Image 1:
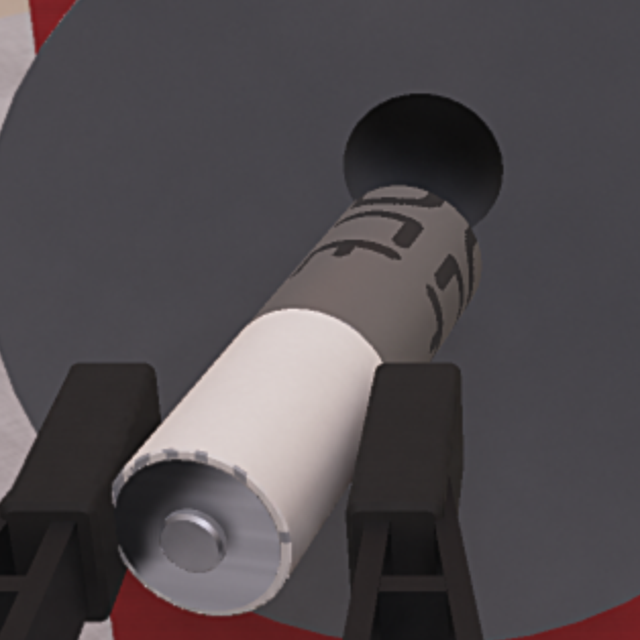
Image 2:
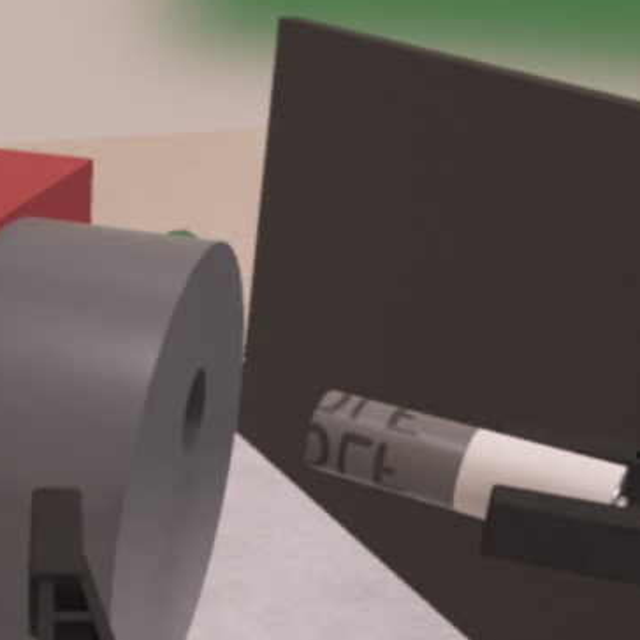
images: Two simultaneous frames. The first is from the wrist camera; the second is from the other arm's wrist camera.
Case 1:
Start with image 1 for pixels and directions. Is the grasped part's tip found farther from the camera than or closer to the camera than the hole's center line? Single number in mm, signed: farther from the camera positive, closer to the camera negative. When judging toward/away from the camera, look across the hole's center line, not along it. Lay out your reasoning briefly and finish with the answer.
Image 1: leading end at (409, 254), hole at (423, 168)
Image 2: leading end at (320, 428), hole at (194, 411)
Let g be the gap along the axis, d the offset away from image 1's camera, and s the offset to the right in image 1
s ≈ 0.3 mm
In image 1 it looks 8.2 mm out along the axis: 0.38 g + 0.92 d = 8.2
In image 2 it looks 22.8 mm out along the axis: 0.98 g + 0.04 d + 0.2 s = 22.8
Solving: g = 23.2 mm, d = -0.7 mm
Answer: -0.7

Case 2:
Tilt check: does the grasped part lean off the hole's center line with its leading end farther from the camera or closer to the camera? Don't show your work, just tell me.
closer

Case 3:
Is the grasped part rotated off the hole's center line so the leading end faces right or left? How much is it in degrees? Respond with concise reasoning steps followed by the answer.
Leading end at (409, 254)
50 mm back along its center line: (196, 536)
If it were straight, that would be at (353, 544)
The difference has a component of 156.6 px left
At about 14.02 px/mm, that's 156.6 / 14.02 = 11.2 mm
Its rear end leans asin(11.2 / 50) = 13° that way, so its leading end points right
Answer: right, 13 deg

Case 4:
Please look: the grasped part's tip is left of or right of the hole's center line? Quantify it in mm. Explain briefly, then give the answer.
Leading end at (409, 254), hole at (423, 168)
Gap along the axis ≈ 23.3 mm
Pushed straight in, it lands at (427, 162)
Its miss has a component of 3.2 px right
Scale that way ≈ 9.66 px/mm
Offset = 3.2 / 9.66 = 0.3 mm
Answer: right, 0.3 mm
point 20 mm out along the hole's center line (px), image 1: (407, 247)
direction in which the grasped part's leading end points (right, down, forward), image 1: [0.23, -0.45, 0.86]
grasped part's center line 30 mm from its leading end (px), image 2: (488, 475)
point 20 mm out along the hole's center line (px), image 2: (301, 430)
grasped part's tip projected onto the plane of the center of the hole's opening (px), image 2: (195, 407)

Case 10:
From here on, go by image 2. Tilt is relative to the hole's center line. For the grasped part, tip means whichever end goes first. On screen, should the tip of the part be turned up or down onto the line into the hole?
down

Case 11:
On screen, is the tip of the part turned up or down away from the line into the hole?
up

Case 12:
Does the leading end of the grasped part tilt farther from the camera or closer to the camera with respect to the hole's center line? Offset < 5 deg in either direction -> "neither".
farther

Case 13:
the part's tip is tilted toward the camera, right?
no
